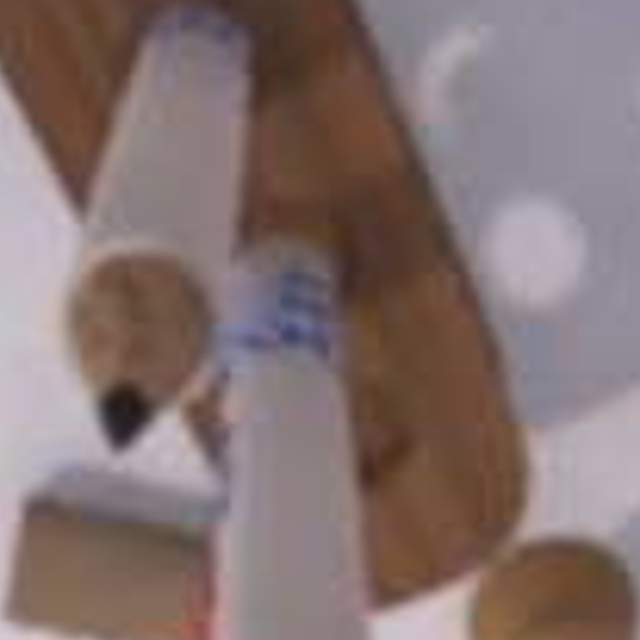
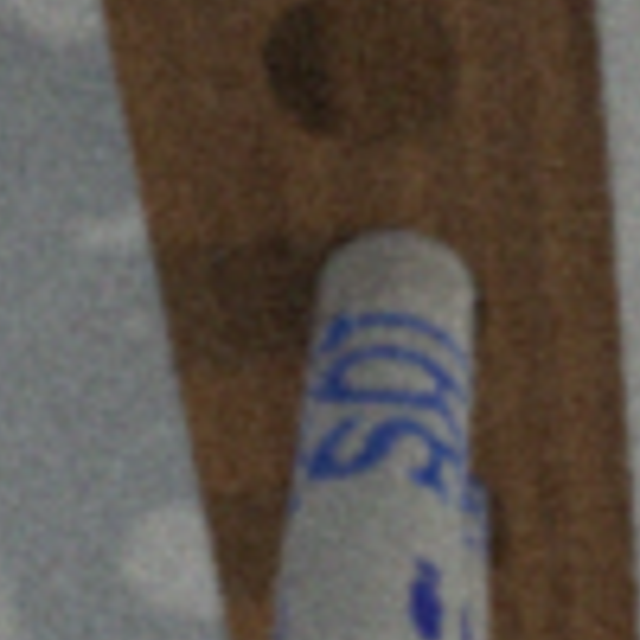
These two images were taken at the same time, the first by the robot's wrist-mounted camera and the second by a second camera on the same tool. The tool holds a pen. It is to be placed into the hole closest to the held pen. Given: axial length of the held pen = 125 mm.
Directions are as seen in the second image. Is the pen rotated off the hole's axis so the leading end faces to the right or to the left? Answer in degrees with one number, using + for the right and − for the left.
1
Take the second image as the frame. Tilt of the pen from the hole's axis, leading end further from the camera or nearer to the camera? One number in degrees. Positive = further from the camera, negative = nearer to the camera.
0
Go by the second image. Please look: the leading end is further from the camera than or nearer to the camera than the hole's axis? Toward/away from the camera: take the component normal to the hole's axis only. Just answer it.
Nearer
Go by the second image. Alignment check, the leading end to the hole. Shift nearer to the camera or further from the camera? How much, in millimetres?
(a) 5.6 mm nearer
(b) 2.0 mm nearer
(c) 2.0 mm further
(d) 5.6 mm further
c
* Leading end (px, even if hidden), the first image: (281, 287)
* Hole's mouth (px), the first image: (282, 266)
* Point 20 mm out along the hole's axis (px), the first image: (281, 328)
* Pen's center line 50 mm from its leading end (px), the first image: (287, 470)
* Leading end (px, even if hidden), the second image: (396, 290)
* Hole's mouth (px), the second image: (386, 311)
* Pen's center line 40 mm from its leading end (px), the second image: (371, 583)
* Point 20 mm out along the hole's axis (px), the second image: (378, 445)
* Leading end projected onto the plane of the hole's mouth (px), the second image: (396, 289)
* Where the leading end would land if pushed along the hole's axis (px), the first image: (281, 287)
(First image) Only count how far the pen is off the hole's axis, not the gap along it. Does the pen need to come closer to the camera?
Yes.
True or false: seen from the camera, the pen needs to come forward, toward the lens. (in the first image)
True
